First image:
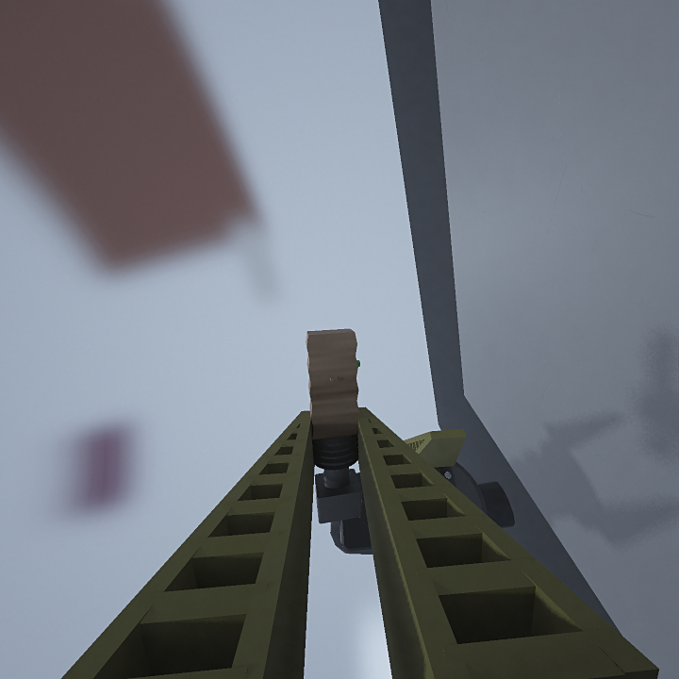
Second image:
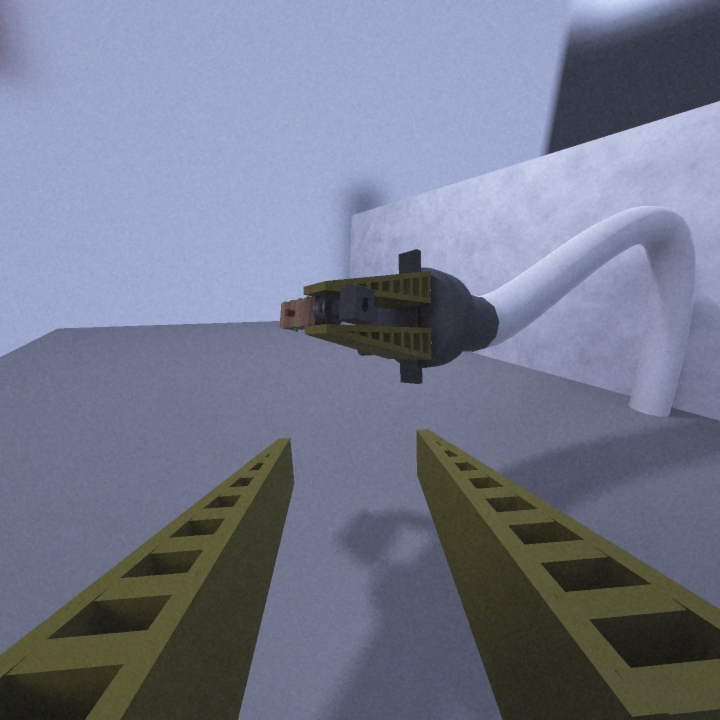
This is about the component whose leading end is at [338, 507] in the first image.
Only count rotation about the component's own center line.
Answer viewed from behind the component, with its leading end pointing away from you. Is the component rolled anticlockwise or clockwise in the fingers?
Anticlockwise
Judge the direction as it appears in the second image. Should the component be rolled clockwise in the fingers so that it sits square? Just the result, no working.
No
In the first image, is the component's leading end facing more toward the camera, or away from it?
Away
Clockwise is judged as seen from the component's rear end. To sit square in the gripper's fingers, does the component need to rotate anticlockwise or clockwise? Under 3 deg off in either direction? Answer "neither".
Clockwise
